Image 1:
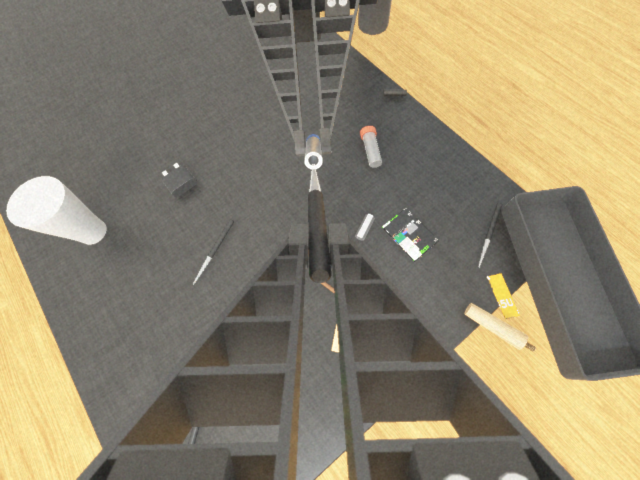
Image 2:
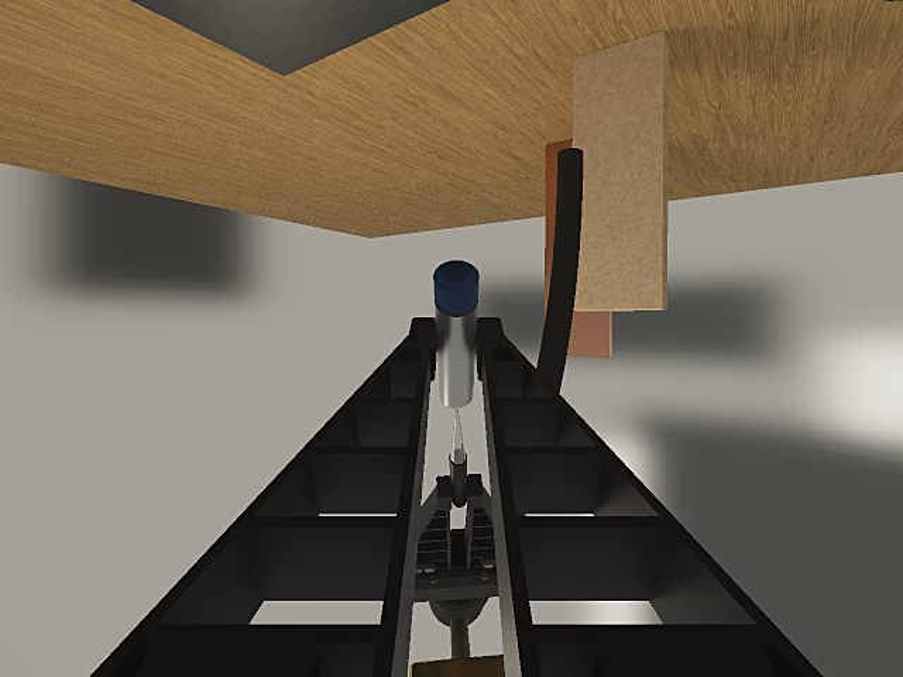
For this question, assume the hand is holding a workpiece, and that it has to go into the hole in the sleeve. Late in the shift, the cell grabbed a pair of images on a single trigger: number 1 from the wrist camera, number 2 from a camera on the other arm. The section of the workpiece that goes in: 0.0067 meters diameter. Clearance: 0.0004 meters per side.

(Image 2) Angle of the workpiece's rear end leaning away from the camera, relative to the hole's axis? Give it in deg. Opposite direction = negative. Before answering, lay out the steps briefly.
Tip at (456, 410)
50 mm back along its center line: (458, 460)
If it were straight, that would be at (456, 467)
The difference has a component of 7.3 px farther from the camera
At about 2.19 px/mm, that's 7.3 / 2.19 = 3.3 mm
Its rear end leans asin(3.3 / 50) = 4° that way, so its tip points closer to the camera
Answer: 4
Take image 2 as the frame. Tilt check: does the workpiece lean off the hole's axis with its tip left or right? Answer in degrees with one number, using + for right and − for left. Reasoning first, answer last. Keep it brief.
Tip at (456, 410)
50 mm back along its center line: (458, 460)
If it were straight, that would be at (456, 467)
The difference has a component of 1.8 px right
At about 2.28 px/mm, that's 1.8 / 2.28 = 0.8 mm
Its rear end leans asin(0.8 / 50) = 1° that way, so its tip points left
Answer: -1
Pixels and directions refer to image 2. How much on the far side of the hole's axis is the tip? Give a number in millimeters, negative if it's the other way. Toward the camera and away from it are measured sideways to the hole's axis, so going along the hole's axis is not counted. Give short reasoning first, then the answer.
Image 2: tip at (456, 410), hole at (456, 393)
Image 1: tip at (313, 164), hole at (313, 160)
Let g be the gap along the axis, d the offset away from image 2's camera, and s the offset to the right in image 2
s ≈ 0.0 mm
In image 2 it looks 5.9 mm out along the axis: 0.52 g - 0.85 d = 5.9
In image 1 it looks 2.6 mm out along the axis: 0.28 g + 0.96 d - 0.08 s = 2.6
Solving: g = 10.7 mm, d = -0.4 mm
Answer: -0.4
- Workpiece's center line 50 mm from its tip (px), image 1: (315, 199)
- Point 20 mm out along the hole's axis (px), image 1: (313, 169)
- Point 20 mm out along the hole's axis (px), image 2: (456, 421)
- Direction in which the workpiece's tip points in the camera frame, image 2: [-0.02, -0.60, -0.80]
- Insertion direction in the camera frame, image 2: [0.00, -0.65, -0.76]
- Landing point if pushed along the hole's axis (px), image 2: (456, 394)
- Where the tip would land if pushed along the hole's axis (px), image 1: (313, 160)
